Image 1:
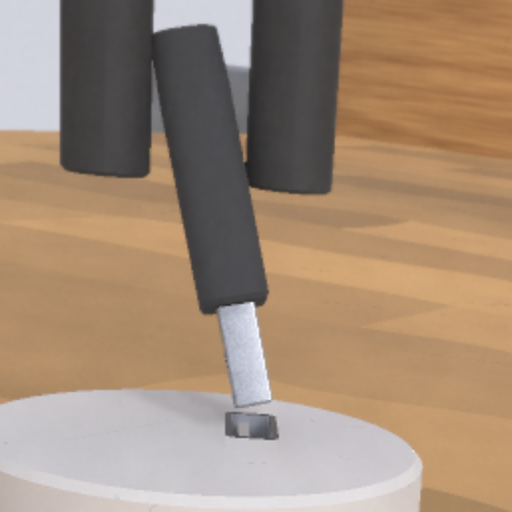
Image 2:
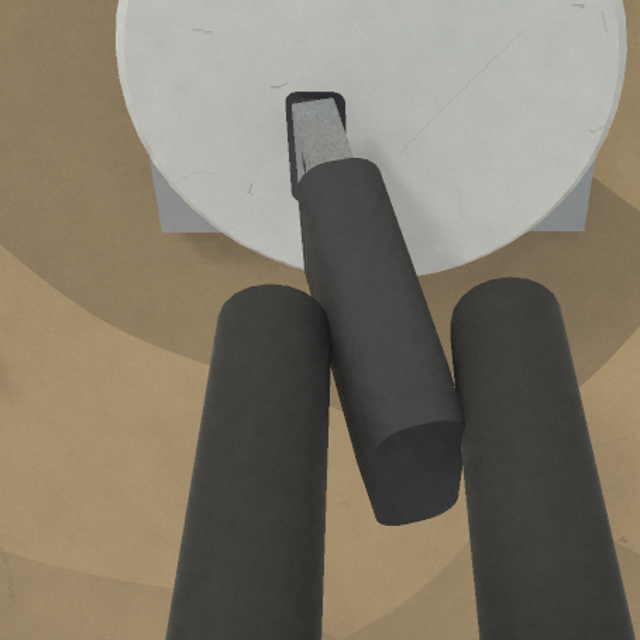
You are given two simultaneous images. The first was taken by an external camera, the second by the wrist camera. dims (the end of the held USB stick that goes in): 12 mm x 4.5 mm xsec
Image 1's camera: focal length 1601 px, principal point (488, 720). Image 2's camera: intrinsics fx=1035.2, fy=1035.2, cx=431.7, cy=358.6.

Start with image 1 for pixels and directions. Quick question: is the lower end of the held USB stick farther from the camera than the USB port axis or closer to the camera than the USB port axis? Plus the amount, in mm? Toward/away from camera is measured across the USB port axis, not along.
closer, 3 mm
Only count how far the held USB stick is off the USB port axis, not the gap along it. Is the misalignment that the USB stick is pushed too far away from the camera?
No
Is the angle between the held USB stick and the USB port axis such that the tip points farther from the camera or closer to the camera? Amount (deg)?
closer, 13 degrees
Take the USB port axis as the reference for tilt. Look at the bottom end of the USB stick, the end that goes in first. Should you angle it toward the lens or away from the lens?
away
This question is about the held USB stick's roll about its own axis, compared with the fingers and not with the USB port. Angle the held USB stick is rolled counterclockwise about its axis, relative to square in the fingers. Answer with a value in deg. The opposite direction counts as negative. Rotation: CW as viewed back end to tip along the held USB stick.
-2
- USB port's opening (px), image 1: (251, 425)
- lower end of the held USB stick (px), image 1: (253, 405)
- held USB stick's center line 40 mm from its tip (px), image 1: (188, 66)
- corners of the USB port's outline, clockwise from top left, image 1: (231, 413), (269, 416), (272, 438), (232, 435)
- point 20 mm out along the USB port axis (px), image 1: (259, 262)
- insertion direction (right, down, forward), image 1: [-0.10, 0.92, 0.38]
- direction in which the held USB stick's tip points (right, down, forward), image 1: [0.16, 0.97, 0.20]
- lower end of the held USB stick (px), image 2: (315, 142)
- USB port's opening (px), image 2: (317, 149)
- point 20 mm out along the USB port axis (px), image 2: (311, 253)
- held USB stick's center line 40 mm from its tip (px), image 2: (411, 452)
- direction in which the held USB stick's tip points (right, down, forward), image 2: [-0.27, -0.79, 0.54]
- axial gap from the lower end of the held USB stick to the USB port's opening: 3 mm
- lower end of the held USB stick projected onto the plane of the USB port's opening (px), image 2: (316, 127)
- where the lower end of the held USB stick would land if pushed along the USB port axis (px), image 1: (252, 430)
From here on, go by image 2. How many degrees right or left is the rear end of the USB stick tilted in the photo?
15° right.
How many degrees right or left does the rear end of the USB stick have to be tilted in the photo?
15° left.
